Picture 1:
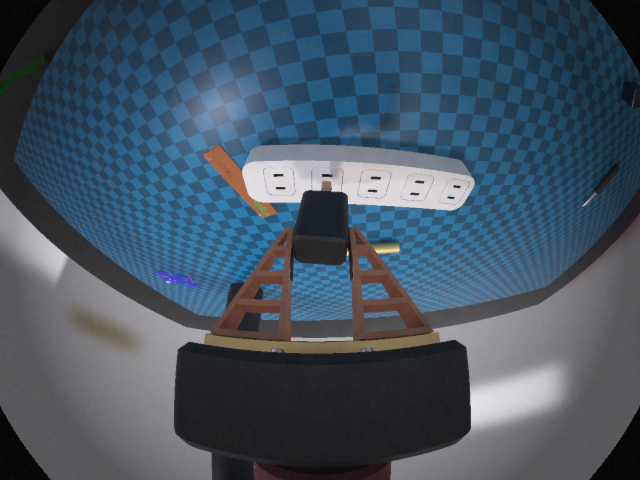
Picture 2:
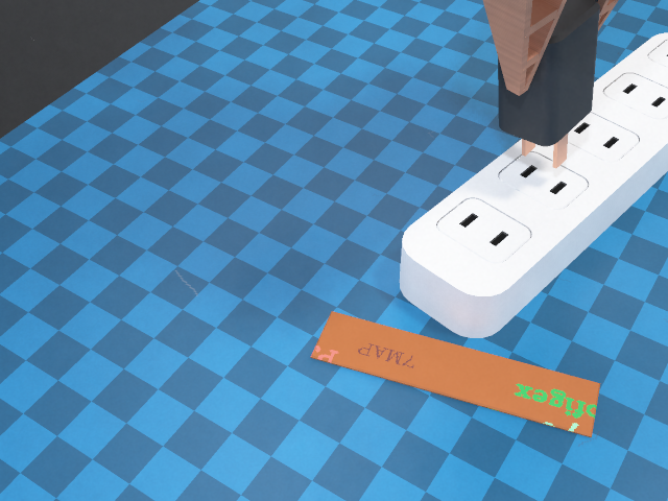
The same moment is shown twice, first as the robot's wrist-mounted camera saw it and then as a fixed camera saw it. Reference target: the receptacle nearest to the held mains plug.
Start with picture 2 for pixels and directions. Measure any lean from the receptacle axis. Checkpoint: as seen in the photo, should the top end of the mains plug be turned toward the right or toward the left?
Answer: right
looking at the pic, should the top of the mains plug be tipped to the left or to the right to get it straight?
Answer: right
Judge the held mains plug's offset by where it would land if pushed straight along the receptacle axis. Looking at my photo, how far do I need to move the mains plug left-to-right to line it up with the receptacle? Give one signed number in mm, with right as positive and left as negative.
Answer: +1.4 mm
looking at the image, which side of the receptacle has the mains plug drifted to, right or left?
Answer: left
